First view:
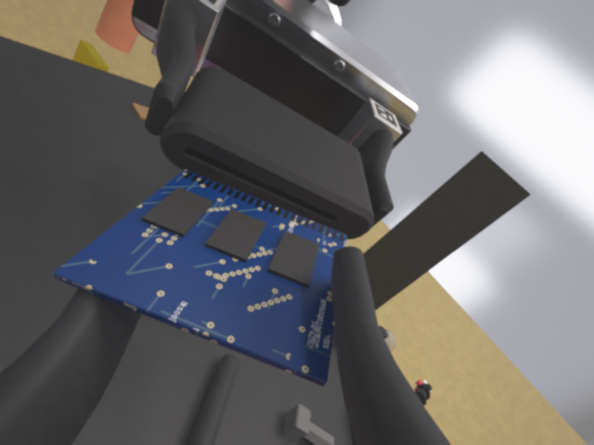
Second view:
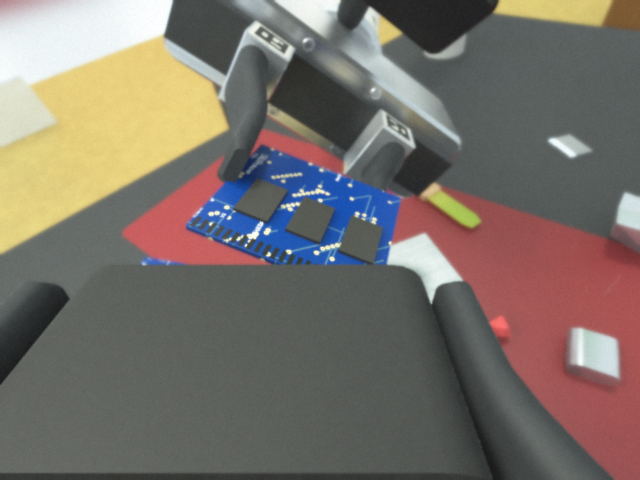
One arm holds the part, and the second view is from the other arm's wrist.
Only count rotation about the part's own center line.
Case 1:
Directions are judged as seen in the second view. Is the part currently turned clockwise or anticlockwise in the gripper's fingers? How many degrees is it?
Anticlockwise, 19°
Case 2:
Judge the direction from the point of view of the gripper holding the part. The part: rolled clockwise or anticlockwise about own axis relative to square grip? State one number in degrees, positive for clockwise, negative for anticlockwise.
+19
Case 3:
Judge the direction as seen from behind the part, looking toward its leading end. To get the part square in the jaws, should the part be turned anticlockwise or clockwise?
Anticlockwise
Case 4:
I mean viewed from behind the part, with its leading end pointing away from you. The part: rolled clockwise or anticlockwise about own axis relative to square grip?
Clockwise
